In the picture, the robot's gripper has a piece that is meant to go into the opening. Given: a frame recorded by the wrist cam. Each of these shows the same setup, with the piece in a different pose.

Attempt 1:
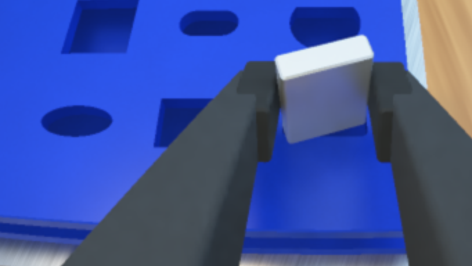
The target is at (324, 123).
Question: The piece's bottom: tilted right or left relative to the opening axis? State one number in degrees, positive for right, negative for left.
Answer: 0

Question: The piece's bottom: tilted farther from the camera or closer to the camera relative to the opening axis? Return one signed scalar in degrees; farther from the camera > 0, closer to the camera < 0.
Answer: 0

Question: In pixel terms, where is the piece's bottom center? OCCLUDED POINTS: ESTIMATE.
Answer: (324, 123)

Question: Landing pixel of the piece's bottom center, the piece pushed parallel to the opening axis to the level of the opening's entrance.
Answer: (324, 124)

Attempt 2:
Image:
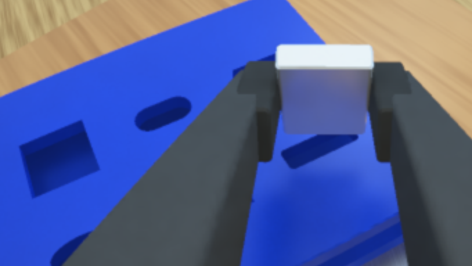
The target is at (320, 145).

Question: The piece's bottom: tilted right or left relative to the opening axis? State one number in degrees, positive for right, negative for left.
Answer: 0

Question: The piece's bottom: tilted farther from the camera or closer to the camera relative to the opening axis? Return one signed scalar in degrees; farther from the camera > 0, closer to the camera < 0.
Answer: 11

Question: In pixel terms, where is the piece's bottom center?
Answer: (324, 123)

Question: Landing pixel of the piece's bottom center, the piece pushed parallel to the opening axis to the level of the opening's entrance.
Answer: (324, 151)

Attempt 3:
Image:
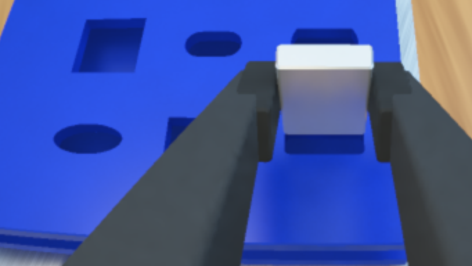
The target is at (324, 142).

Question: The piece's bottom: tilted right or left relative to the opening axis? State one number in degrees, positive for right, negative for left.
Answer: 0

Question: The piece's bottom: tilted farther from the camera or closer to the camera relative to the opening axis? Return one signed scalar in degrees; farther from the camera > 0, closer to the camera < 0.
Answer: 0

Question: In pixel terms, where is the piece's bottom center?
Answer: (324, 123)

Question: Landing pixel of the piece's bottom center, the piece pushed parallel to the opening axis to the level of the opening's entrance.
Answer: (324, 142)

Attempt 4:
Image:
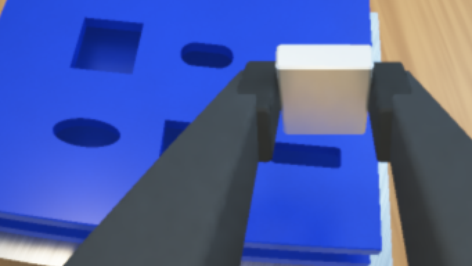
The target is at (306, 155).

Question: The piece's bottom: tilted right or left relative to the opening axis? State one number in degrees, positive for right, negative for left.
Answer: 10

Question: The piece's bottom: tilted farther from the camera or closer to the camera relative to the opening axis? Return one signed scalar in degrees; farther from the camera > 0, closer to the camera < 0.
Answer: 4

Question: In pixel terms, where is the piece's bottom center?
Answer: (324, 123)

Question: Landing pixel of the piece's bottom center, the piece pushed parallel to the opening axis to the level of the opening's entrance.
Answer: (305, 173)

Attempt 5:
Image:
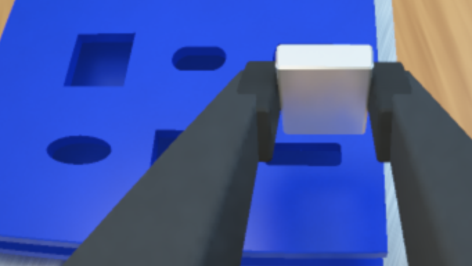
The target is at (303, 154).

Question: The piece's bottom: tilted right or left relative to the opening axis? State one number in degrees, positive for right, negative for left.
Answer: 0

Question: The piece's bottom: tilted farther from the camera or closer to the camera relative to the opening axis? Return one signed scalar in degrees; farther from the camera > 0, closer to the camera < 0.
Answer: 0

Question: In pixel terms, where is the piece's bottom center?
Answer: (324, 123)

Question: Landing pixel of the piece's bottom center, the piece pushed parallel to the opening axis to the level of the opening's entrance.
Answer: (324, 155)

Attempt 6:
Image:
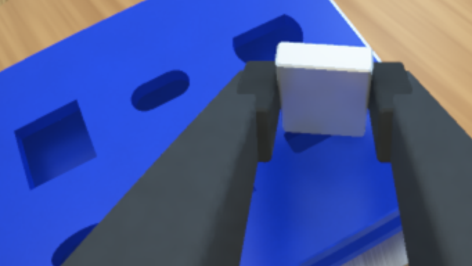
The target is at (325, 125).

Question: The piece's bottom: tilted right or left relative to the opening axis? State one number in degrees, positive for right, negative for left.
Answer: -3

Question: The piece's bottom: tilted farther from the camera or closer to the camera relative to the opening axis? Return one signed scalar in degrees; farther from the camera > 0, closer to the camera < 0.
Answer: 1

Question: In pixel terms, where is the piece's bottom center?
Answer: (324, 123)

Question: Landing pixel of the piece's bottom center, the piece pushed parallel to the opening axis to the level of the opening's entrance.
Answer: (324, 125)

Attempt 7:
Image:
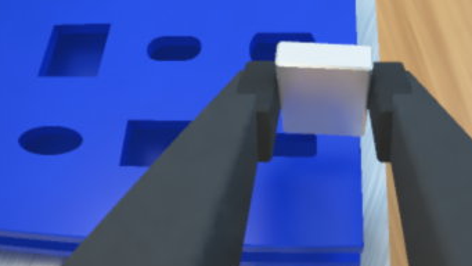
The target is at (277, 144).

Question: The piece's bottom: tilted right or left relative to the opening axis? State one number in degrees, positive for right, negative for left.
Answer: 0

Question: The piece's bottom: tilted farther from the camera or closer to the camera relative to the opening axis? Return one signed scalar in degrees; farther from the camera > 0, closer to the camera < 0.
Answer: 0

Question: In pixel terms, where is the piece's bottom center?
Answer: (324, 124)

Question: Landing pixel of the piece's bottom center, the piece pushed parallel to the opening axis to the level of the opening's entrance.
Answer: (324, 145)

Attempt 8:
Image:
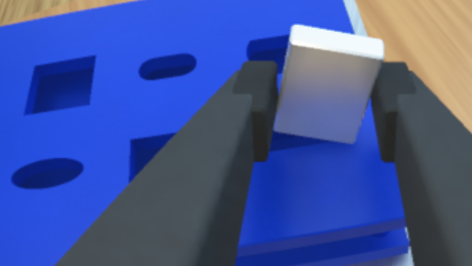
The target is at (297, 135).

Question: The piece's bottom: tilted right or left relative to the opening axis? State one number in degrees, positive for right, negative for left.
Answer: -13

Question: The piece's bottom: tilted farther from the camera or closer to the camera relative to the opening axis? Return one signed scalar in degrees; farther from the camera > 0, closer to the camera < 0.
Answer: -1

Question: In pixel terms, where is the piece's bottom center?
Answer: (314, 129)

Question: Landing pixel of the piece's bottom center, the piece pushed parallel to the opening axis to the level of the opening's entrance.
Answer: (314, 135)
